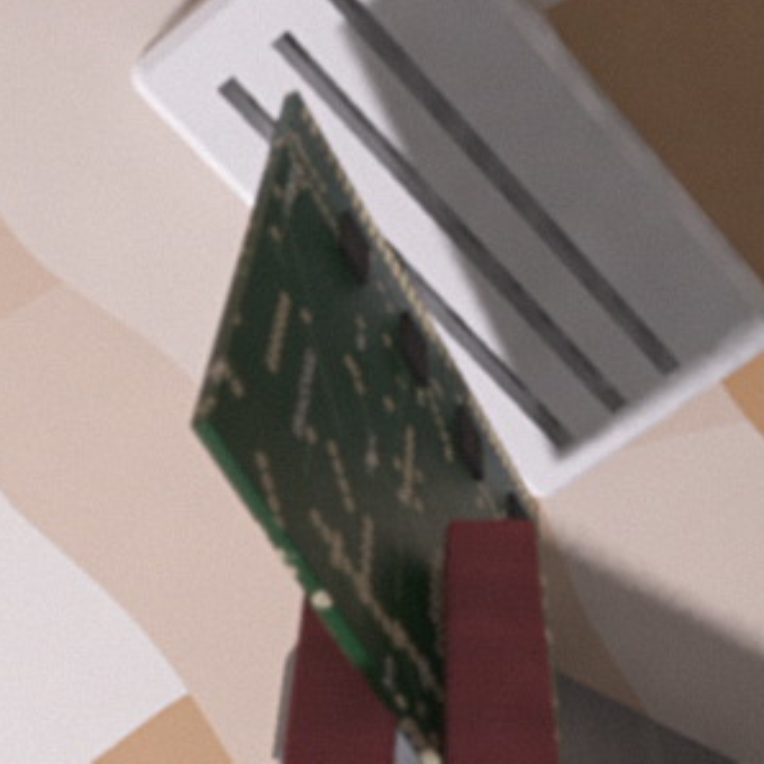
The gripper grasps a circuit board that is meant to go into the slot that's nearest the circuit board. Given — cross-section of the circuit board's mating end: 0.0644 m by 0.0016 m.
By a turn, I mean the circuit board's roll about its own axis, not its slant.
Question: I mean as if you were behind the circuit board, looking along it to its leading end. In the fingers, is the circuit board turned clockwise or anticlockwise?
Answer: anticlockwise

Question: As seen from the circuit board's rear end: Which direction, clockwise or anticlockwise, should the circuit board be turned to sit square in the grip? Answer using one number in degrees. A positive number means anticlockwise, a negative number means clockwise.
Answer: -27

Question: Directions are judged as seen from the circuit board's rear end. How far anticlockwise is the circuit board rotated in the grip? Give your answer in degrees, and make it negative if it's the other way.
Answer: 27

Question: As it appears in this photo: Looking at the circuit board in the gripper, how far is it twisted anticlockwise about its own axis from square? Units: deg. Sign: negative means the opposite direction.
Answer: 27
